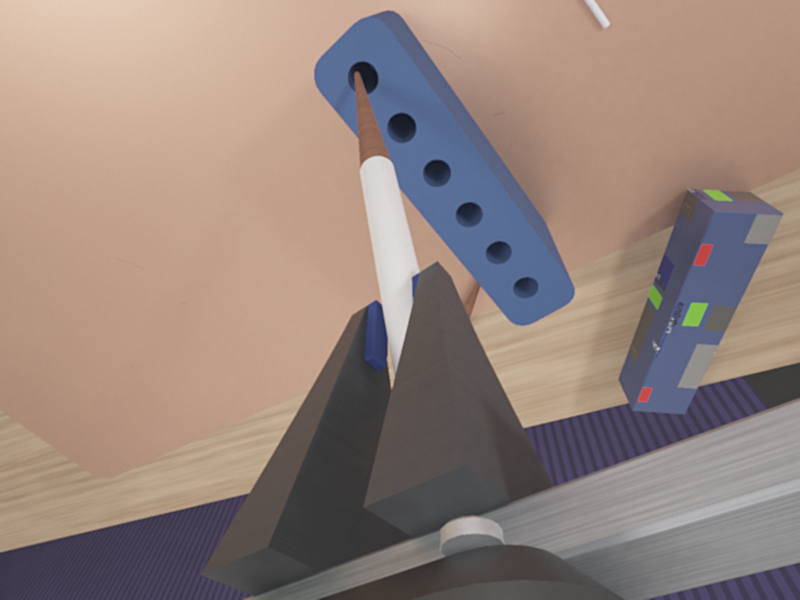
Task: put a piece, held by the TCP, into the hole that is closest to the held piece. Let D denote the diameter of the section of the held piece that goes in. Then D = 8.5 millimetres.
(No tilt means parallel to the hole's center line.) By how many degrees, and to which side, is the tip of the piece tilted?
13° to the left
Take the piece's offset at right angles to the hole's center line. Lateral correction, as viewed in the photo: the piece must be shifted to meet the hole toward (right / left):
Right
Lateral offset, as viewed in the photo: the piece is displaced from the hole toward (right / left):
Left
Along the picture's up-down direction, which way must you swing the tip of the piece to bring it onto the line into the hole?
Downward
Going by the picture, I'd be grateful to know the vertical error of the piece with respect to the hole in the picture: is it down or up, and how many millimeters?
Up, 1.2 mm
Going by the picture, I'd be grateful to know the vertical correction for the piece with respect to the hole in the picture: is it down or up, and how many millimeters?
Down, 1.2 mm
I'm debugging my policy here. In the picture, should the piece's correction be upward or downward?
Downward
